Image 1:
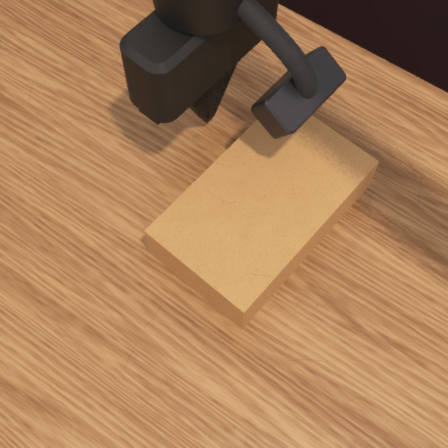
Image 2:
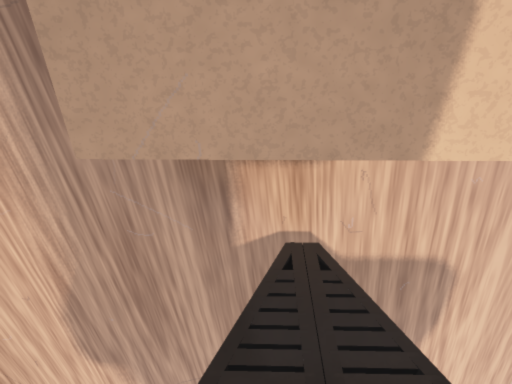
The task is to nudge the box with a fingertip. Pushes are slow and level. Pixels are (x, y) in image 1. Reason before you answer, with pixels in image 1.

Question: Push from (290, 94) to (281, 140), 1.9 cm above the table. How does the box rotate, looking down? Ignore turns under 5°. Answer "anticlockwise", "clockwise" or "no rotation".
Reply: Center of mass: (263, 207)
Looking along the push, its line passes 0.3 cm left of the center of mass.
That leaves almost no lever to turn it.
Answer: no rotation
